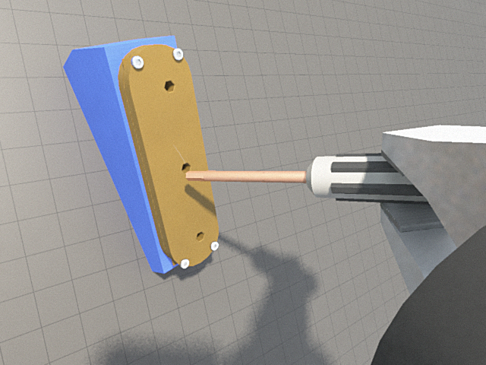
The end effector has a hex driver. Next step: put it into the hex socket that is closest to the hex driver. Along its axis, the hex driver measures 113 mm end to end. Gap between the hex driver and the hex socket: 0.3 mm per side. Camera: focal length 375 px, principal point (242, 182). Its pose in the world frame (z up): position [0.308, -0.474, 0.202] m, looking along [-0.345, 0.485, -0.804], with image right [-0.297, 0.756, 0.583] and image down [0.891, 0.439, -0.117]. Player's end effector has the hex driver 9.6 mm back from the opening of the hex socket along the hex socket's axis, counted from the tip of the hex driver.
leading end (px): (188, 175)
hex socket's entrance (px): (186, 168)
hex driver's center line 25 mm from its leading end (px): (236, 176)
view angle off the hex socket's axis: 36°
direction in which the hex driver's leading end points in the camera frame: [-0.86, -0.02, 0.50]
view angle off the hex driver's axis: 51°
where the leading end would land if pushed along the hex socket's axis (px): (176, 171)

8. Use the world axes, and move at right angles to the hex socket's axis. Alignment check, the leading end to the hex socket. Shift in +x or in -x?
-x

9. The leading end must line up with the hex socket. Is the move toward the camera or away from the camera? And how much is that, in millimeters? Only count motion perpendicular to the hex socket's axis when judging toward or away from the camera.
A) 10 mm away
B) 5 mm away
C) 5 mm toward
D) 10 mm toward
B

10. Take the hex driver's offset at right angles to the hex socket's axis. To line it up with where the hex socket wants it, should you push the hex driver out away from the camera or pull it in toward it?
Push out

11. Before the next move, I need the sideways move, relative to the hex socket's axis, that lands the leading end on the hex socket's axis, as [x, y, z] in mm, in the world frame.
[-3.9, 4.0, -0.1]

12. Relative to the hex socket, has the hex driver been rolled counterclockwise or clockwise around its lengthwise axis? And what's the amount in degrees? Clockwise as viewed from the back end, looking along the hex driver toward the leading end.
Unclear from this view: somewhere between 16° clockwise and 15° counterclockwise. I'd look again from closer, or from another side.

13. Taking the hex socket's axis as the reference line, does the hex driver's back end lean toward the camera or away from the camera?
away

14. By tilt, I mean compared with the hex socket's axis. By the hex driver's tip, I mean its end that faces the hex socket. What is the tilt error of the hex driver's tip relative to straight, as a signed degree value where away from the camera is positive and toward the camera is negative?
-13°

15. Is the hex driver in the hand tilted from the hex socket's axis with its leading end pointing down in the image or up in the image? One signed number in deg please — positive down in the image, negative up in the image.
+15

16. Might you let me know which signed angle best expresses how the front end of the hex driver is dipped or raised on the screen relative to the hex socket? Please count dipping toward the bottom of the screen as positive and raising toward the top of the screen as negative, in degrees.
+15°

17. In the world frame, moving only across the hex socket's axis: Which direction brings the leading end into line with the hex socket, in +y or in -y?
+y

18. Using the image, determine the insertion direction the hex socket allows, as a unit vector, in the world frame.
[-0.24, -0.27, -0.93]
